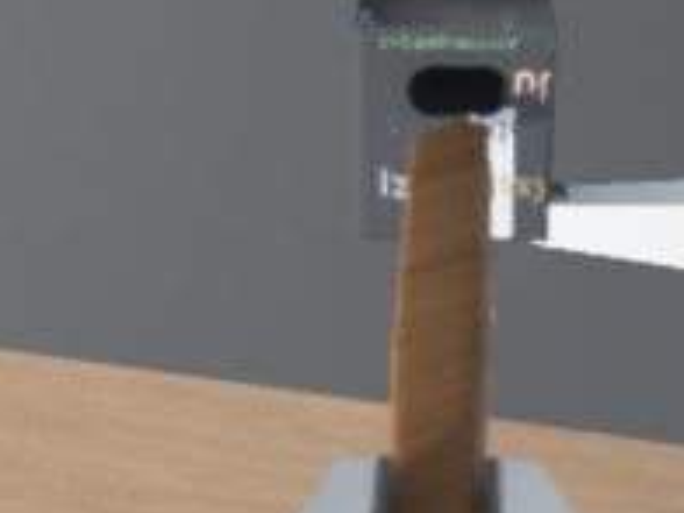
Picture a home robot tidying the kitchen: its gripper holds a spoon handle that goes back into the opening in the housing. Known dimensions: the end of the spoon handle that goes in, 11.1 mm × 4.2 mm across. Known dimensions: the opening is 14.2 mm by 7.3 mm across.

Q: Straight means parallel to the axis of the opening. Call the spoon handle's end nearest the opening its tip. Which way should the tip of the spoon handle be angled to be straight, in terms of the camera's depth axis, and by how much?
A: Away from the camera, 2°
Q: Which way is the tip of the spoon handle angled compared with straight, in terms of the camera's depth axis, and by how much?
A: Toward the camera, 2°
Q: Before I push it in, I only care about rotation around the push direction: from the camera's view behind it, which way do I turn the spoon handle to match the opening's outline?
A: Clockwise
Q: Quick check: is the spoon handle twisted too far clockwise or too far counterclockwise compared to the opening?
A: counterclockwise
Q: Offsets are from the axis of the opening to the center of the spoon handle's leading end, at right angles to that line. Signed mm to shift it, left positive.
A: -1.1 mm
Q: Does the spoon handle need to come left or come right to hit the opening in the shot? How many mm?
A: Right, 1.1 mm
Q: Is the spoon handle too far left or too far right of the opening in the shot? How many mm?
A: Left, 1.1 mm
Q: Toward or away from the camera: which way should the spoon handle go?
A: Toward the camera
